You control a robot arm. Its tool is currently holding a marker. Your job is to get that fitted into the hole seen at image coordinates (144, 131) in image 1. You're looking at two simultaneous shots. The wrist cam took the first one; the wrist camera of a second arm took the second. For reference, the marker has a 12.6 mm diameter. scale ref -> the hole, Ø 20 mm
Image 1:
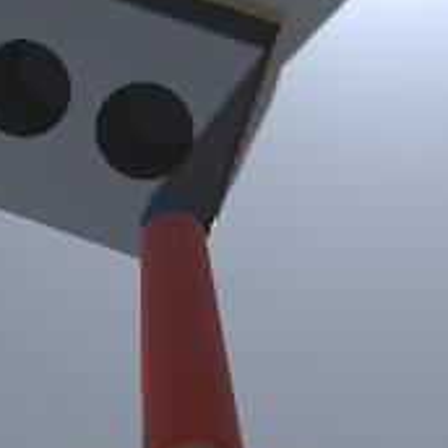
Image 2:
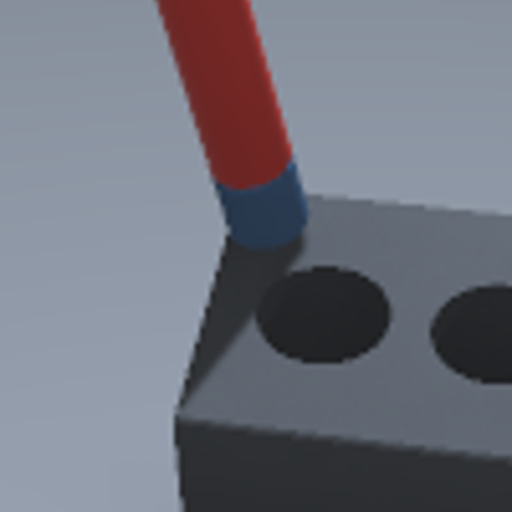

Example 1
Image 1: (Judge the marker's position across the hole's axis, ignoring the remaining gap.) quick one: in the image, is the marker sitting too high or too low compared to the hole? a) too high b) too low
b

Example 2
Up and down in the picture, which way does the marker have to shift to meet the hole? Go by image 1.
Up

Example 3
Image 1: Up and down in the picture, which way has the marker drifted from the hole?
Down

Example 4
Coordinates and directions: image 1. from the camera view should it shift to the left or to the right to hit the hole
to the left

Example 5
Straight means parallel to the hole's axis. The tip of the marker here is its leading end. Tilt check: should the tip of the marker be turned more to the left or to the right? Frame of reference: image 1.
right

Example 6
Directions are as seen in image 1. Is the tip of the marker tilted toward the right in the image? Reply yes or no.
no

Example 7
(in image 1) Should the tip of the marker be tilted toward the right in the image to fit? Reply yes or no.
yes
